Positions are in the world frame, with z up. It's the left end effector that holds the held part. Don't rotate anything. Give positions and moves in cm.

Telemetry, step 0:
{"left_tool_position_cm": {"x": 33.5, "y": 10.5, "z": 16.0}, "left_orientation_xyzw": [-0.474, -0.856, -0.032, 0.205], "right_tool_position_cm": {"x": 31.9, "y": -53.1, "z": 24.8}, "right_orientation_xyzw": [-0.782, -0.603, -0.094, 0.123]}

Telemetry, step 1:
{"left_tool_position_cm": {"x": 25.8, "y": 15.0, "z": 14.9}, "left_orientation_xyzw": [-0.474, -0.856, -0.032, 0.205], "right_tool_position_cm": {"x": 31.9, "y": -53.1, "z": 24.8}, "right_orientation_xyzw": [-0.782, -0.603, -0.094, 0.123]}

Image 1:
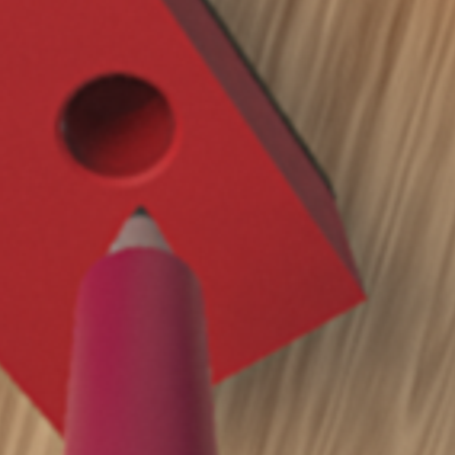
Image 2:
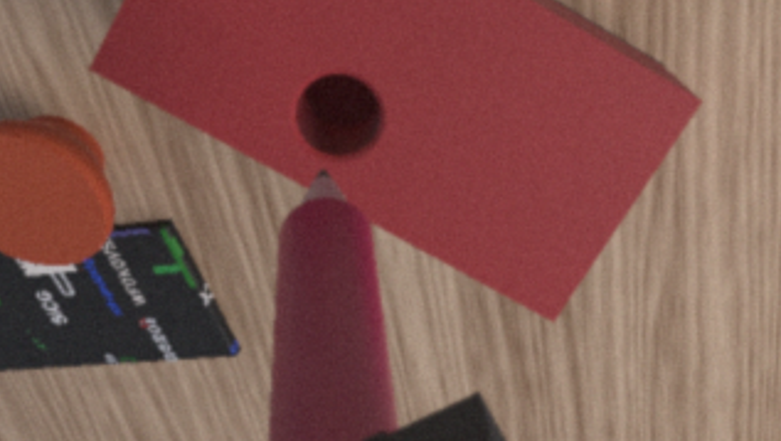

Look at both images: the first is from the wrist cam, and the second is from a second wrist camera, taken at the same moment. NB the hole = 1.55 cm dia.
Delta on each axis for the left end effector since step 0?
{"x": -7.7, "y": 4.5, "z": -1.1}
